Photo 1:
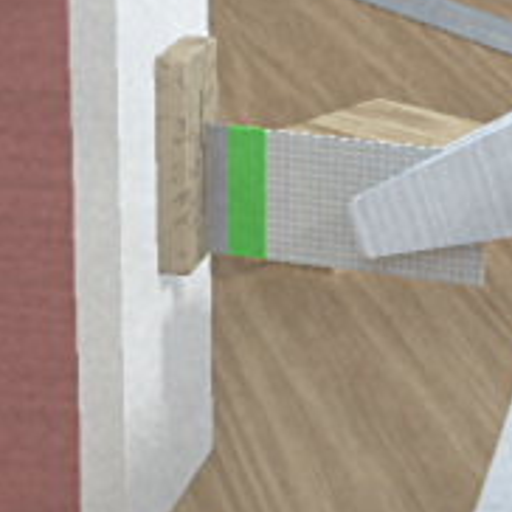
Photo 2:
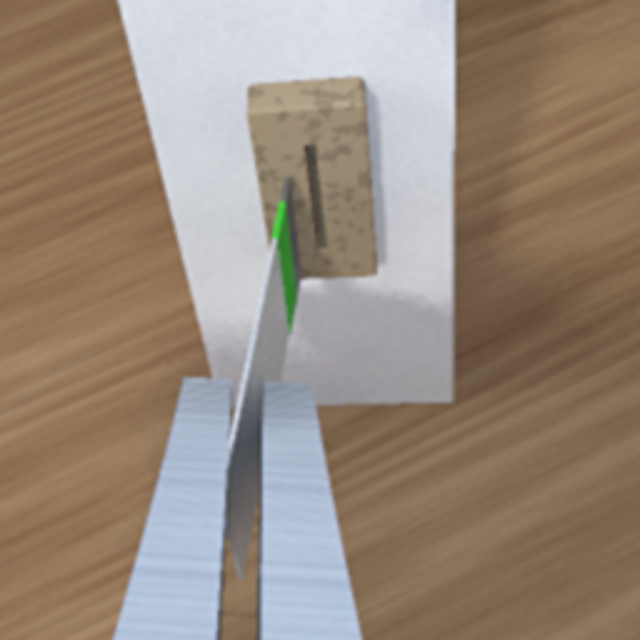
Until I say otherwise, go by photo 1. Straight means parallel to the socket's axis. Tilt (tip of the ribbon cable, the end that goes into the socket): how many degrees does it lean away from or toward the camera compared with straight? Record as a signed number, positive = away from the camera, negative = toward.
8.1°
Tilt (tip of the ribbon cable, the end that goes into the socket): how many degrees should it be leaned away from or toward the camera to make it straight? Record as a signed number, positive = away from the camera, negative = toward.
-8.1°
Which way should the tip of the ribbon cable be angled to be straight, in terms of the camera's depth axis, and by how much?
Toward the camera, 8.1°
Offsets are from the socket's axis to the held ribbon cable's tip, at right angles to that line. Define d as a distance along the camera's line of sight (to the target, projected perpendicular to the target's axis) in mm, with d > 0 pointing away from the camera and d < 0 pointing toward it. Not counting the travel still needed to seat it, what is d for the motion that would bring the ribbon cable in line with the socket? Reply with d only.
1.8
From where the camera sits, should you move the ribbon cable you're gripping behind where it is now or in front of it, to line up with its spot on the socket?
Behind
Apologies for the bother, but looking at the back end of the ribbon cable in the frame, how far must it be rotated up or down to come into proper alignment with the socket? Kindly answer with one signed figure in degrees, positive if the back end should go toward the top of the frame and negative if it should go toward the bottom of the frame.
+2.9°
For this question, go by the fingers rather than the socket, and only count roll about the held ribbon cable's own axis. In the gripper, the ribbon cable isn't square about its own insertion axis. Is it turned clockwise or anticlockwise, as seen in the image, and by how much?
anticlockwise, 7.2°
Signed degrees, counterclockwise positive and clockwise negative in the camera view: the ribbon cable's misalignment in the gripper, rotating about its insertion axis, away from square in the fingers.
7.2°
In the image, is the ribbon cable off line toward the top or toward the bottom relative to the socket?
Toward the bottom
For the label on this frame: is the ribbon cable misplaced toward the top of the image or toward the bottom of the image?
Bottom
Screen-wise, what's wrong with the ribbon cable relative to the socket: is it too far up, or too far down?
It's too far down on the screen.
